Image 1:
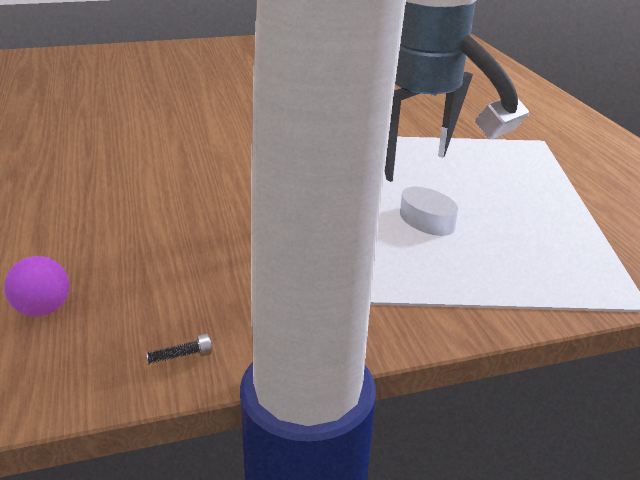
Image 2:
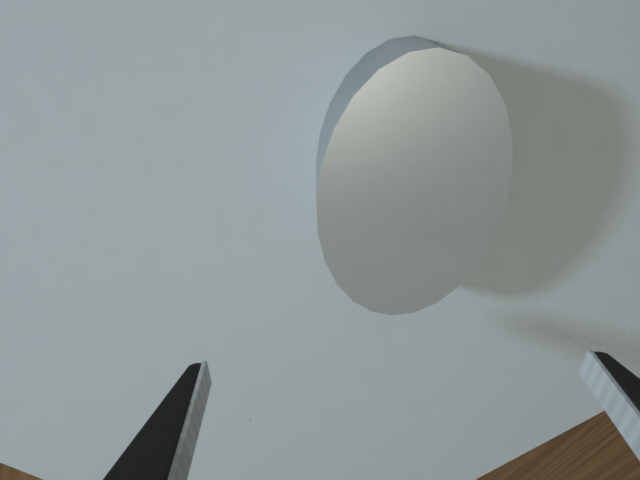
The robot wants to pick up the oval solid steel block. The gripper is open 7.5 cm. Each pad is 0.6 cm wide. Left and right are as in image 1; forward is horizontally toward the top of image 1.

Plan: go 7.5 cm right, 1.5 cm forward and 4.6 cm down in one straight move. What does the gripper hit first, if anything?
The oval solid steel block
